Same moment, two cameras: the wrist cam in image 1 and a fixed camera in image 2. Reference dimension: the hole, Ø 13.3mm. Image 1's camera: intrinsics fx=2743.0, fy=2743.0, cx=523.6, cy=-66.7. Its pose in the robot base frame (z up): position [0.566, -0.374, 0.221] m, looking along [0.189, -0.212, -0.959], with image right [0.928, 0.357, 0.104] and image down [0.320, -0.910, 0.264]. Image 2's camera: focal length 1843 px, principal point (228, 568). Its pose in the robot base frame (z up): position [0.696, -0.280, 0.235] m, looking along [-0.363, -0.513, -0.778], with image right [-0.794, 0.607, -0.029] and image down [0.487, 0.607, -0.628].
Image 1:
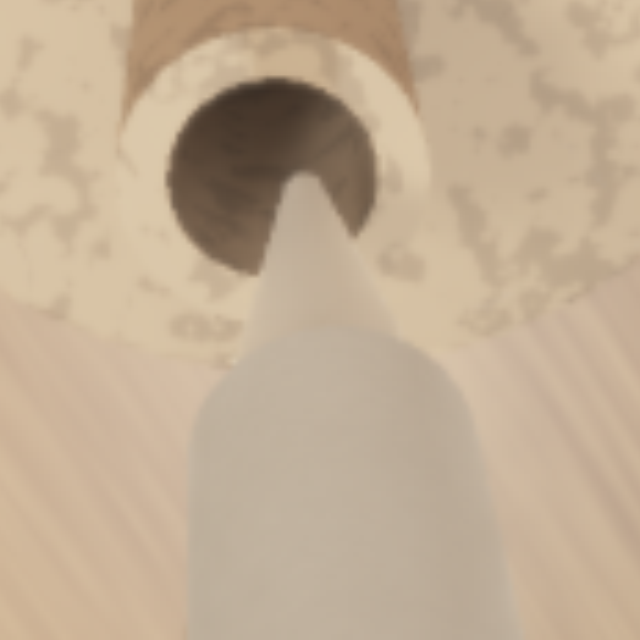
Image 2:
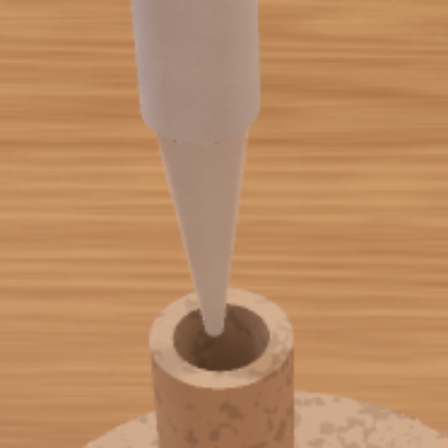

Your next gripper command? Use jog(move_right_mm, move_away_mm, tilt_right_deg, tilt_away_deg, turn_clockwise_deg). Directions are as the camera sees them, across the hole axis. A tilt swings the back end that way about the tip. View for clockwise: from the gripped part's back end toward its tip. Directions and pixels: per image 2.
jog(0.9, 1.6, 1, 1, 0)
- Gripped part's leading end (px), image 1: (303, 191)
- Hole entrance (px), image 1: (273, 178)
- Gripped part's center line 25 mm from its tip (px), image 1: (322, 358)
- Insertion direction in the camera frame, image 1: [-0.10, -0.26, 0.96]
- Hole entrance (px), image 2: (221, 337)
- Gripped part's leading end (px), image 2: (214, 329)
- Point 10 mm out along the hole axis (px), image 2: (218, 282)
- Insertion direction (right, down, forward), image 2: [0.03, 0.63, 0.78]
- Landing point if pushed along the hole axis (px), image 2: (215, 345)
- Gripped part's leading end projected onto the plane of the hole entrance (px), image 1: (302, 174)

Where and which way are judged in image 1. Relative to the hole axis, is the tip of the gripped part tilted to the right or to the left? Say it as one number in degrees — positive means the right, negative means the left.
-1
